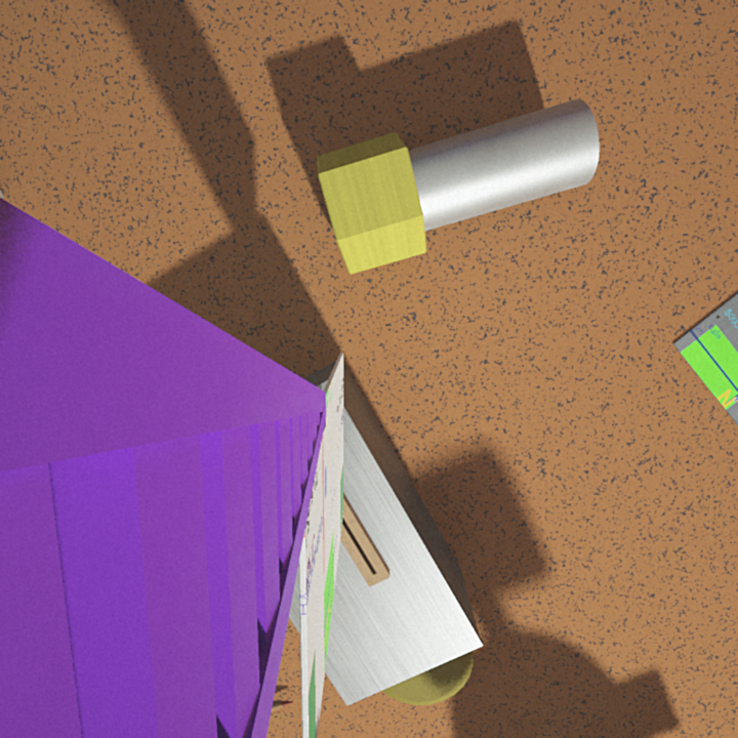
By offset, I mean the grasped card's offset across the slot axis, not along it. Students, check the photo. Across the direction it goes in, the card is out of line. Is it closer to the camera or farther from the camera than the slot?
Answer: Closer
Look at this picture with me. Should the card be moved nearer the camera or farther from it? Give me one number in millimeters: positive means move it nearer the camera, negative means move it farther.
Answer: -31.8 mm
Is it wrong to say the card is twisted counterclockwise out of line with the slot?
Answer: Yes
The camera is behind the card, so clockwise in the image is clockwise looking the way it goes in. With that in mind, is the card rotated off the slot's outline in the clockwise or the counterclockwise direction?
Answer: It's rotated off in the clockwise direction.
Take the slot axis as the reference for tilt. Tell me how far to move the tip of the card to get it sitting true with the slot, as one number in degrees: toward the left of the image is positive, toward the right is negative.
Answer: -1.6°
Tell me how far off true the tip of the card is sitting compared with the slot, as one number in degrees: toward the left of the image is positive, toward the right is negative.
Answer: 1.6°
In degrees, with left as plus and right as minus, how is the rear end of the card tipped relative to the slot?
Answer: -1.6°
